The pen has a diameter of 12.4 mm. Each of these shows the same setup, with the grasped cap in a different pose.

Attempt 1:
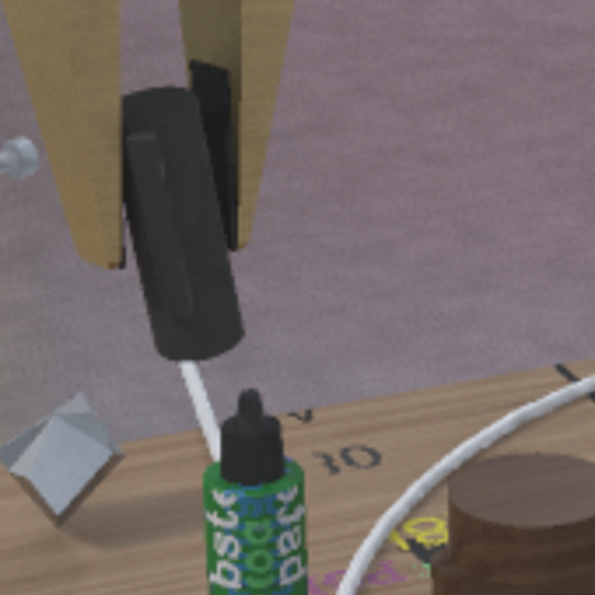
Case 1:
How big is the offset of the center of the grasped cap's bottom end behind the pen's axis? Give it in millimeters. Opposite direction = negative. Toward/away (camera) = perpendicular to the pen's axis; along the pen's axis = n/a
-5.4
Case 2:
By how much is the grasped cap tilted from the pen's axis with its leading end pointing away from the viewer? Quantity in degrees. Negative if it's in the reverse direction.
4
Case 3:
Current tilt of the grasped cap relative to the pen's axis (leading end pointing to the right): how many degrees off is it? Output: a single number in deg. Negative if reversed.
8
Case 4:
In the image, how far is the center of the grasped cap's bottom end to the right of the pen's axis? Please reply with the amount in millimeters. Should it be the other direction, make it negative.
-8.5
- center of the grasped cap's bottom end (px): (200, 341)

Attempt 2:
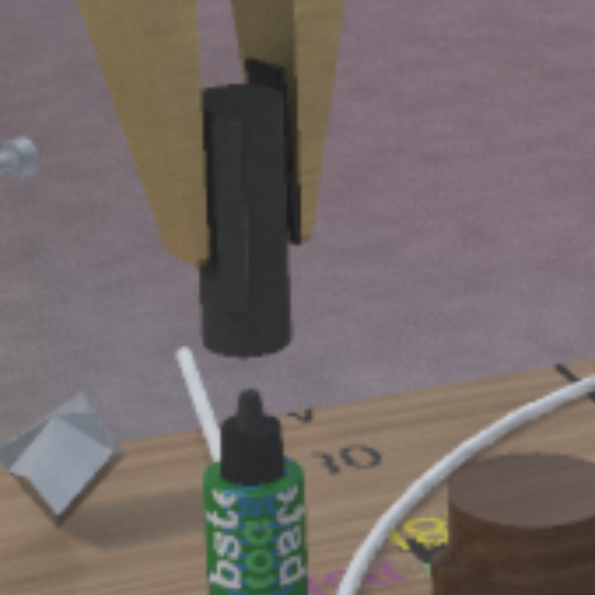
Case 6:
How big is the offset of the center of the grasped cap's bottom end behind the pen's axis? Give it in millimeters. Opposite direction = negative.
0.0
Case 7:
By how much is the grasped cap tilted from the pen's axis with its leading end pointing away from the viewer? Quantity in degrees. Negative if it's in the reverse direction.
0
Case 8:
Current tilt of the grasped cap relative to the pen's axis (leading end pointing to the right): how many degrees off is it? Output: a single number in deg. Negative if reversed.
0
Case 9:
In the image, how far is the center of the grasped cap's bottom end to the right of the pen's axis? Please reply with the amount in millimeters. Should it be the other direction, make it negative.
0.0
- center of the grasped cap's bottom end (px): (247, 341)

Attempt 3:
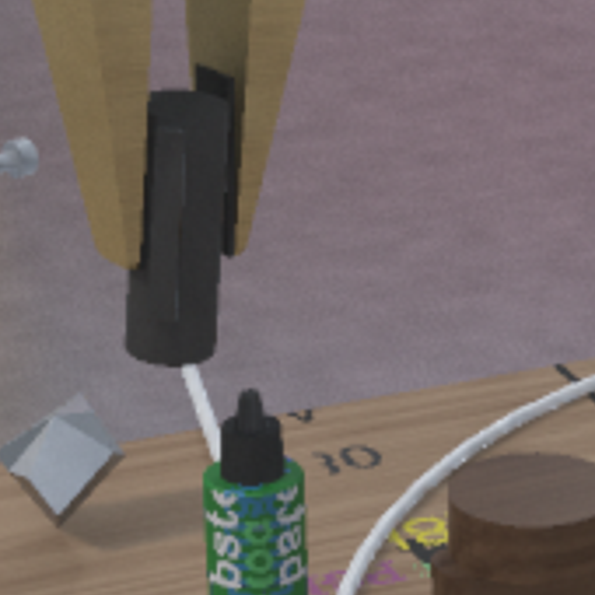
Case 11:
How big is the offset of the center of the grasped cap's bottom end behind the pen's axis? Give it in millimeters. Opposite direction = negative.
-5.9
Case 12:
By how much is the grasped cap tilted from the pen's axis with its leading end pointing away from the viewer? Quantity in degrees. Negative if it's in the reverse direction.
1
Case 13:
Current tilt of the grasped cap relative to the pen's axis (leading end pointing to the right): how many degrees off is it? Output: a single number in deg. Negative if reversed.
-6
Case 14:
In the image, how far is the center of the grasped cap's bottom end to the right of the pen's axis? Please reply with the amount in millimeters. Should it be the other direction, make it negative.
-14.1
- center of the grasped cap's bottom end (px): (170, 349)

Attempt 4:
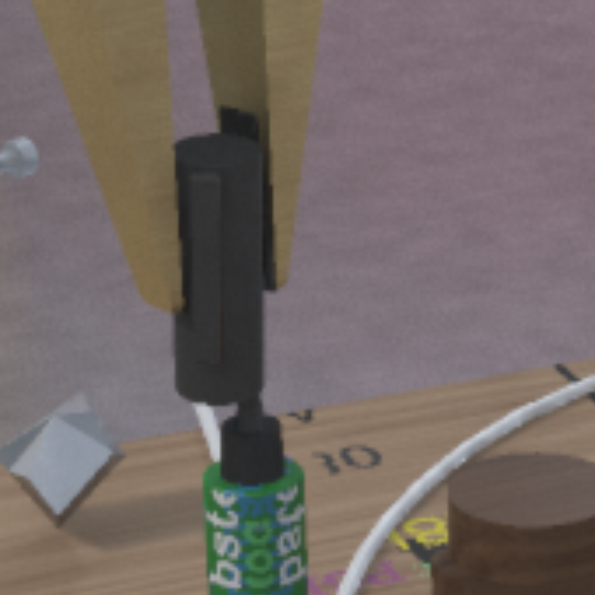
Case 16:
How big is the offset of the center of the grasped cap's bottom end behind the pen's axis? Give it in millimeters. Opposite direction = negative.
-1.1
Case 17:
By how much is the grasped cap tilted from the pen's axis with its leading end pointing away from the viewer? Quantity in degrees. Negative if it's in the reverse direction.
3
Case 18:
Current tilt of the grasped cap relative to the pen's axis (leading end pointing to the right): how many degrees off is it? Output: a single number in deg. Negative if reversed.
-2
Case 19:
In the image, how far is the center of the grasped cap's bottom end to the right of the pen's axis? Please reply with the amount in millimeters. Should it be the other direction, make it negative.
-5.5
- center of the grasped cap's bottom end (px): (219, 386)

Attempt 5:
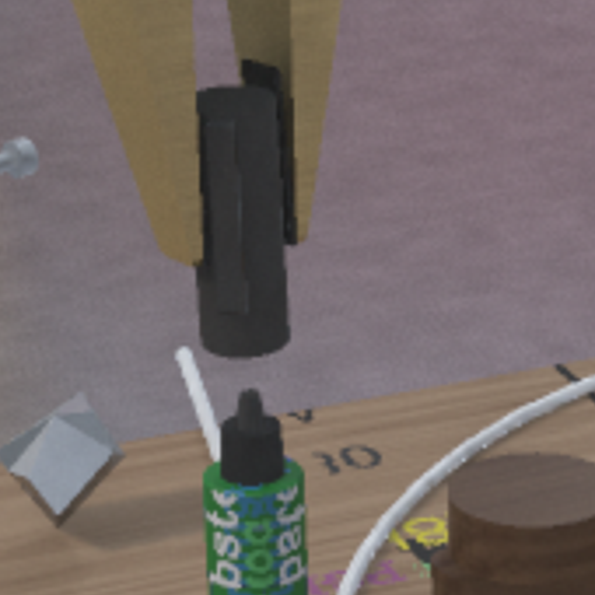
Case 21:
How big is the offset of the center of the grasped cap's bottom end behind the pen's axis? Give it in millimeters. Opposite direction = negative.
0.5
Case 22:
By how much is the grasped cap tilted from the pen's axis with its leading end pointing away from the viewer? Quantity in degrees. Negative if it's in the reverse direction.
1
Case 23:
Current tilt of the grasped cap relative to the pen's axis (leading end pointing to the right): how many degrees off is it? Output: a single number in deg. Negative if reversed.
1
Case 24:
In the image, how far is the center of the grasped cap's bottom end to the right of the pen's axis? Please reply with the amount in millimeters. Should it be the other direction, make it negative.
-0.3
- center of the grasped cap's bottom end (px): (245, 341)

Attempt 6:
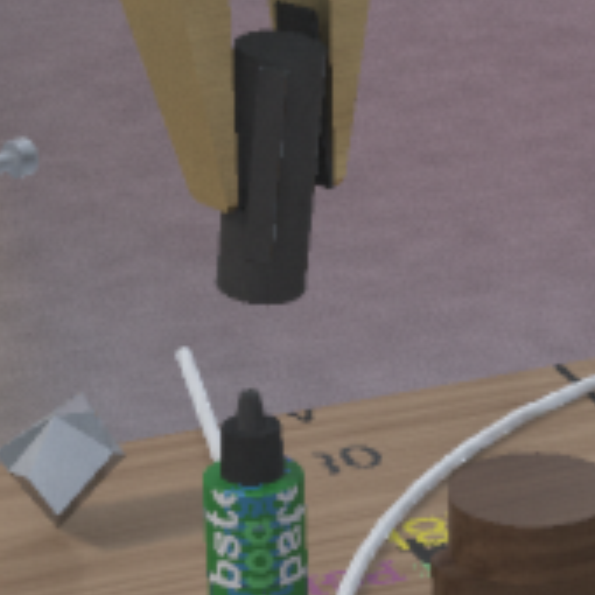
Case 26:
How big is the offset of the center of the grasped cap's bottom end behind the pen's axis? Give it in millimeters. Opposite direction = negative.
1.6
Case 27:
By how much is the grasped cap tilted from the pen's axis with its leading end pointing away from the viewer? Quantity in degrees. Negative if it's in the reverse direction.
3
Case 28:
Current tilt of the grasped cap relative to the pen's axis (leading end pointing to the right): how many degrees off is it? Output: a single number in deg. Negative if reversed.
-7
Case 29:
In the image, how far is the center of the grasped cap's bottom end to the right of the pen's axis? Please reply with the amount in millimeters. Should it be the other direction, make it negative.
2.9
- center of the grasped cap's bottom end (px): (260, 287)
